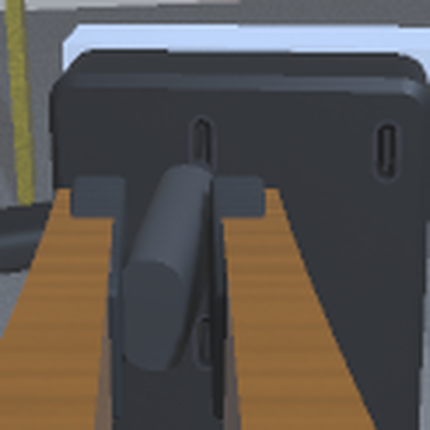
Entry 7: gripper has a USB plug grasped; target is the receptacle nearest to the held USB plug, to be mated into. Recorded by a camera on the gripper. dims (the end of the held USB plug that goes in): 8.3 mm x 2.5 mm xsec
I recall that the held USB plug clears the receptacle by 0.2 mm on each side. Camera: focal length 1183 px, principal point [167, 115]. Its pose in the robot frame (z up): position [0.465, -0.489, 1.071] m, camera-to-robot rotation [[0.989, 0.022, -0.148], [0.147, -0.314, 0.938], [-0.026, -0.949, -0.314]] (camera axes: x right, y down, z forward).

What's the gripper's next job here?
Tilt the USB plug's rear end 8.5° toward the camera, pivoting on its leading end. Twist it 2.3° counterclockwise, as seen from its rear end. Shift the USB plug 2 mm left and 6 mm away from the camera. Then slide it straight in.
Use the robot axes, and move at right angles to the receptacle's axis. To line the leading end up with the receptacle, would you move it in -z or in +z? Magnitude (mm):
-z, 5 mm
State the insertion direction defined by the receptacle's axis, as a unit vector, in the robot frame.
[0.00, 1.00, 0.00]
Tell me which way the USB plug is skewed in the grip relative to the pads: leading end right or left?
right
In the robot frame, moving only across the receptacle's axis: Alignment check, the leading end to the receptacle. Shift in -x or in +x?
-x
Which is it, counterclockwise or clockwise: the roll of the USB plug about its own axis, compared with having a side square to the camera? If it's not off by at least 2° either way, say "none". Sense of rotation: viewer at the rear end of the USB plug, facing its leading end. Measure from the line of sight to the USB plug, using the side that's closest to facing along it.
counterclockwise
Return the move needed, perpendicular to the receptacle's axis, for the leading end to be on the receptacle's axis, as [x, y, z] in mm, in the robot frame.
[-3.3, 0.0, -4.9]
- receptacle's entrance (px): [202, 146]
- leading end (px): [200, 187]
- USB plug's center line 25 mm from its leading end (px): [157, 301]
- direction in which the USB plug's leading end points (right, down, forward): [0.21, -0.44, 0.88]
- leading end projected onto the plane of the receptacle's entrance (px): [223, 116]
